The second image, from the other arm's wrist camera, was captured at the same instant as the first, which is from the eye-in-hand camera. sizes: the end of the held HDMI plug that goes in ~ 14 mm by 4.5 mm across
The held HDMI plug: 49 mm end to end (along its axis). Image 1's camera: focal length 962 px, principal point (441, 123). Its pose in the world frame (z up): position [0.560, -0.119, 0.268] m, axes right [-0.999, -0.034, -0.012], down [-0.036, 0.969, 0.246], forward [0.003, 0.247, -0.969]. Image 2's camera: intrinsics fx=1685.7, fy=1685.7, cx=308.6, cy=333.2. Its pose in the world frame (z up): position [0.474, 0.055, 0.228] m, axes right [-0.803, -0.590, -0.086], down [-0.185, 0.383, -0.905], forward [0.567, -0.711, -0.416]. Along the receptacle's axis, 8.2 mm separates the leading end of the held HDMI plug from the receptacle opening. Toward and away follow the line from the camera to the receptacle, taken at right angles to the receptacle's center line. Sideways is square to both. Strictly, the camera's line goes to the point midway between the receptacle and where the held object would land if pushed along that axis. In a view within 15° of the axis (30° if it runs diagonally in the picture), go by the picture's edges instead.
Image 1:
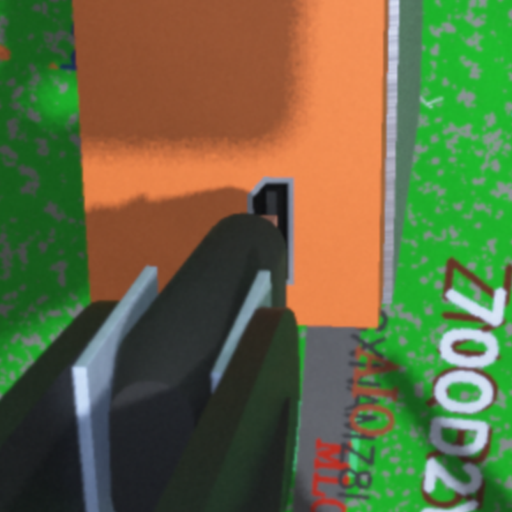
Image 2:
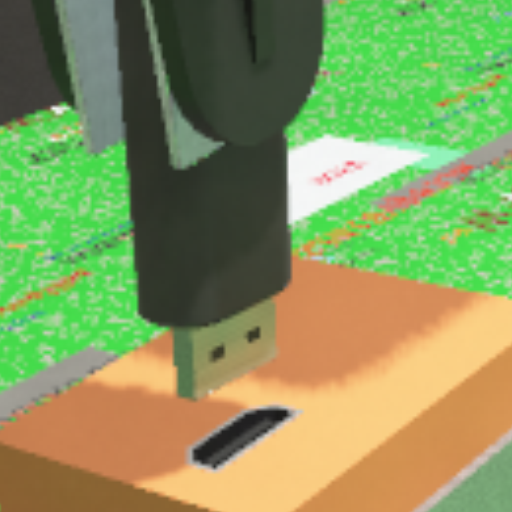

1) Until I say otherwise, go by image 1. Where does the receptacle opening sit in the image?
(270, 231)
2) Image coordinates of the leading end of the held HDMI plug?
(260, 265)
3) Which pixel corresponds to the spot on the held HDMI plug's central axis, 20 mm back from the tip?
(227, 323)
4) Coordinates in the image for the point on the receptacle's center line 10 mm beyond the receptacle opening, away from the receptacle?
(256, 258)
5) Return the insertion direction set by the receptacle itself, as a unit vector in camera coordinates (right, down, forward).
[0.01, -0.25, 0.97]
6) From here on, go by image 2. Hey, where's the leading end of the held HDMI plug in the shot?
(221, 376)
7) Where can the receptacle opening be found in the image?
(239, 435)
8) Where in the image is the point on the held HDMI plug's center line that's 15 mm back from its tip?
(213, 245)
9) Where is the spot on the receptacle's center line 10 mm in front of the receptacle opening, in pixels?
(229, 354)
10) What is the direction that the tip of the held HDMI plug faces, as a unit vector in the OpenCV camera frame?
[0.04, 0.93, 0.38]
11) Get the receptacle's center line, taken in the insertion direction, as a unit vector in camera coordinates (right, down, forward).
[0.09, 0.91, 0.42]
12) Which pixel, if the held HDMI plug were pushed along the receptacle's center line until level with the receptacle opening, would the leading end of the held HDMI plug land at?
(229, 441)
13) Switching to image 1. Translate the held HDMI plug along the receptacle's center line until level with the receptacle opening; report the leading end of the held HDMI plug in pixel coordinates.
(271, 243)
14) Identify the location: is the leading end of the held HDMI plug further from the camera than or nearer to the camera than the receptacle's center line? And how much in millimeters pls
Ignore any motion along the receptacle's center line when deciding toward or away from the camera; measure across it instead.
Further, 1.6 mm
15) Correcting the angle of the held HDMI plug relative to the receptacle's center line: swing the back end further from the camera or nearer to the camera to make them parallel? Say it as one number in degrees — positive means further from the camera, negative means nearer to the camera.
+4
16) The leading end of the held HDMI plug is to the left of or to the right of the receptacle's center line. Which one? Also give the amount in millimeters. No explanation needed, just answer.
Right, 0.8 mm
